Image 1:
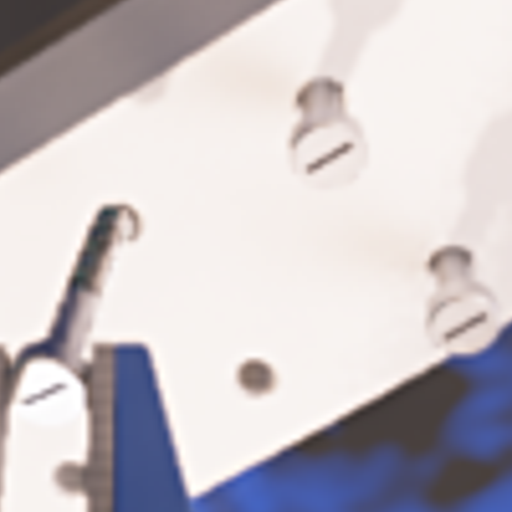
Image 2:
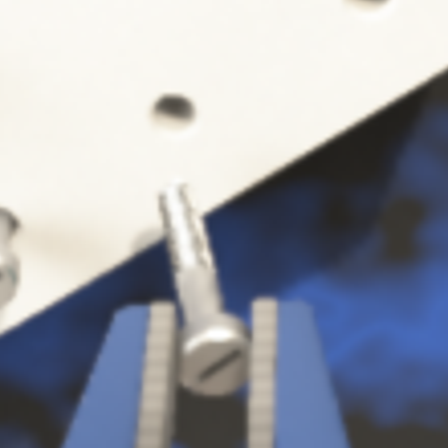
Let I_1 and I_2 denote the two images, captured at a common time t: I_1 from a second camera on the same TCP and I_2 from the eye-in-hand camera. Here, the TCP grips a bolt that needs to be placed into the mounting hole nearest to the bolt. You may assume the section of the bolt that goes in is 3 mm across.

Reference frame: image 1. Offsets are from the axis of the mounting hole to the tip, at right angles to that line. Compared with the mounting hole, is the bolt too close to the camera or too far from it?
Too close

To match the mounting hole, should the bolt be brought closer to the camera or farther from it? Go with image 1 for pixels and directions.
Farther

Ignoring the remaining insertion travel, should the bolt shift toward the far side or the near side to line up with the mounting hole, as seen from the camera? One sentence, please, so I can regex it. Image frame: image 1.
It should shift toward the far side.

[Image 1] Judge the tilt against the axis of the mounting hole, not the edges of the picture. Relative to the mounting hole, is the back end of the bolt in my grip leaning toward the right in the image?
No

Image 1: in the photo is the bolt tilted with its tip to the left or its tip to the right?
right

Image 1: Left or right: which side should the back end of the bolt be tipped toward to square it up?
Right
